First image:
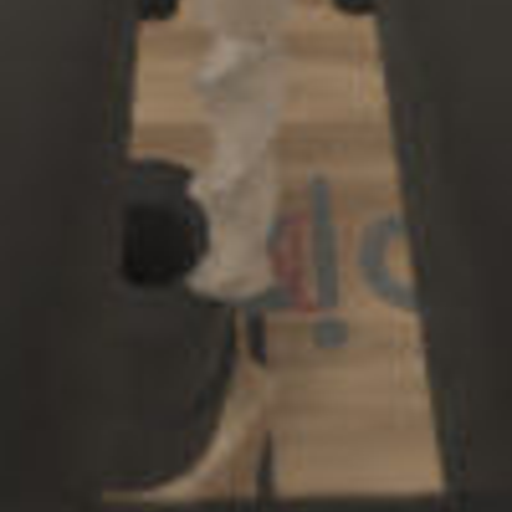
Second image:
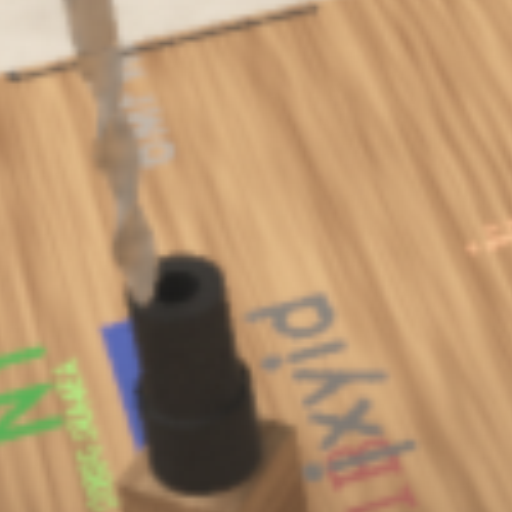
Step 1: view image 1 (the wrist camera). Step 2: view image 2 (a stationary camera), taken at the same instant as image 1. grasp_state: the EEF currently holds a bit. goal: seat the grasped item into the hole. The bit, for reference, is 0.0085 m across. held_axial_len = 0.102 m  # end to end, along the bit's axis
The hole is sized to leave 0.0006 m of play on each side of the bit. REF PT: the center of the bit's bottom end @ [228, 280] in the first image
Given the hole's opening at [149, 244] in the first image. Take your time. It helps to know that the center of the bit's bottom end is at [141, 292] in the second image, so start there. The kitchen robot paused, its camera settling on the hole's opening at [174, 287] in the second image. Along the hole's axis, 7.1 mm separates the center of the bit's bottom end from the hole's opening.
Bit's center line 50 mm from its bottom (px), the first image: [239, 35]
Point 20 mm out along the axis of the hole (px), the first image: [161, 161]
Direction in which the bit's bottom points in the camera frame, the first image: [0.00, 0.61, 0.79]
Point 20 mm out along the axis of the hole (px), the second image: [160, 208]
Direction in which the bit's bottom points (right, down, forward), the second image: [0.06, 0.82, 0.57]
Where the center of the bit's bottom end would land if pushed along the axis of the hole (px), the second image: [147, 320]
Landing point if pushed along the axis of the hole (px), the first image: [222, 307]
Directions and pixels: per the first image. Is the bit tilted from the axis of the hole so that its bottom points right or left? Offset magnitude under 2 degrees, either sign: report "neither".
Right
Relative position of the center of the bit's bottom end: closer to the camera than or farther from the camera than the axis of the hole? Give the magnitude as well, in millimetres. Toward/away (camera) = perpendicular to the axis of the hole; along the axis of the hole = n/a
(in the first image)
Closer, 5.3 mm
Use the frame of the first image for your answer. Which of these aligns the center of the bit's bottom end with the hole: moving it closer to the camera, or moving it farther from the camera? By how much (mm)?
Farther, 5.3 mm
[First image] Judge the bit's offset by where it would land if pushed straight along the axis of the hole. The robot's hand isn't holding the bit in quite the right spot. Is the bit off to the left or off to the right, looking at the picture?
It's off to the right.
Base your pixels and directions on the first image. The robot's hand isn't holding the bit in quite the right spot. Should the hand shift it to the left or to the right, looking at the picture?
It should shift it to the left.
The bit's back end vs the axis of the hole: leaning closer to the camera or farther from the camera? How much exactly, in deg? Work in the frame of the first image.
Farther, 0.1 degrees
